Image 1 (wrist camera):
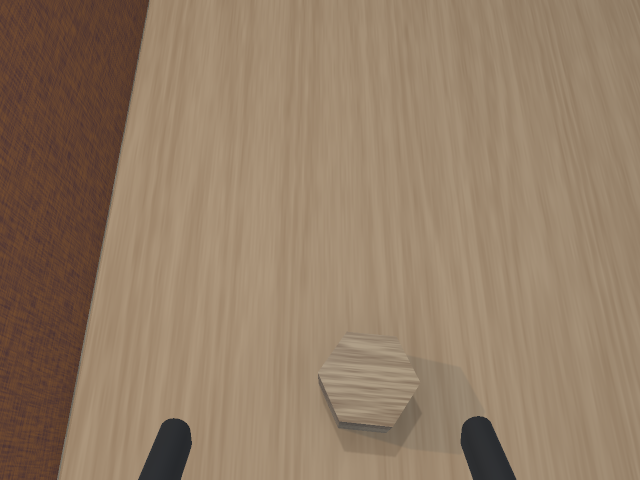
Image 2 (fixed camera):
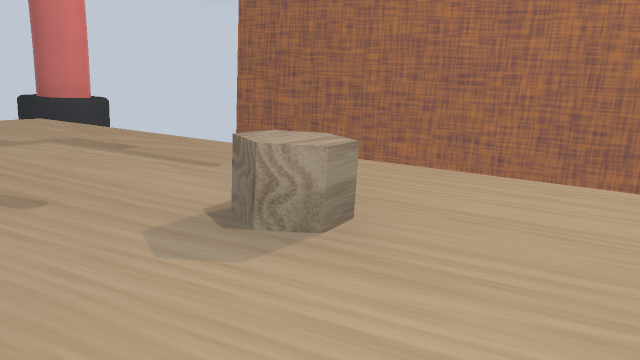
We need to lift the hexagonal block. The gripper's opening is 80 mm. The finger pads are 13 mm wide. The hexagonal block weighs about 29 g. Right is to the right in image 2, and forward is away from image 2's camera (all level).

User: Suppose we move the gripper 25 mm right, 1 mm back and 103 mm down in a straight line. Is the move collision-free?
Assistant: No.
